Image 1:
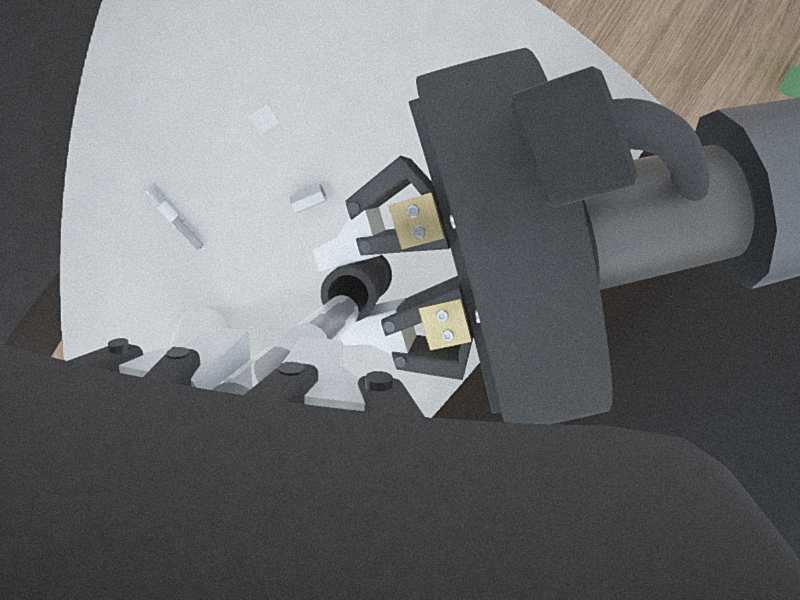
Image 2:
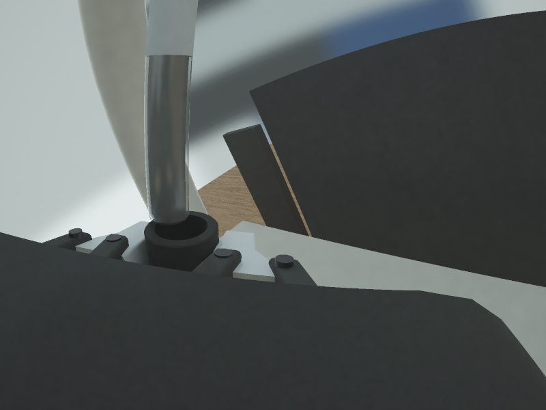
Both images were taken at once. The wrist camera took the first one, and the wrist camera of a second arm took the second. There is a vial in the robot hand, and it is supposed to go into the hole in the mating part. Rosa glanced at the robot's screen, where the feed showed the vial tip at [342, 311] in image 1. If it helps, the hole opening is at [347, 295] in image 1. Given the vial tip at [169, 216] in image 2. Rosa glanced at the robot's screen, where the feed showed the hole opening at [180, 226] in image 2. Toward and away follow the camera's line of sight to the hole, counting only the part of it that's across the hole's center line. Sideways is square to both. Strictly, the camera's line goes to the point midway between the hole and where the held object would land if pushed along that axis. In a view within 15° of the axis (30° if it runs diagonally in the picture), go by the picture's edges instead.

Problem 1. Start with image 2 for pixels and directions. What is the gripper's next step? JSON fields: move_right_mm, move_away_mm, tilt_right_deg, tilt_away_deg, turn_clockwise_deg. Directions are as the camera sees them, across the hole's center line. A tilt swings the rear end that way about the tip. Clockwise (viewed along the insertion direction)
{"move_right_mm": 3.2, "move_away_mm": -5.5, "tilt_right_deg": -3, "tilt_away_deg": 2, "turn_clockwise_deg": 0}
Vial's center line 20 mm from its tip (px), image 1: [330, 322]
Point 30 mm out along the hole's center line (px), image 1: [329, 315]
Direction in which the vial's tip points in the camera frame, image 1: [0.09, -0.19, 0.98]
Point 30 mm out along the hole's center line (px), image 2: [174, 122]
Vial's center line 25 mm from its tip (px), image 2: [166, 135]
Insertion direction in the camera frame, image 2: [-0.05, 0.91, 0.41]
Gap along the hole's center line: 1 mm
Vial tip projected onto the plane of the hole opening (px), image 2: [169, 219]
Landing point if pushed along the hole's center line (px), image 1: [343, 310]

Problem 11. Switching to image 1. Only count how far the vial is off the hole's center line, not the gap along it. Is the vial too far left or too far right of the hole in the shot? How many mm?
Left, 2 mm

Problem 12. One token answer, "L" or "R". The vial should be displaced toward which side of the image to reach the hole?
R
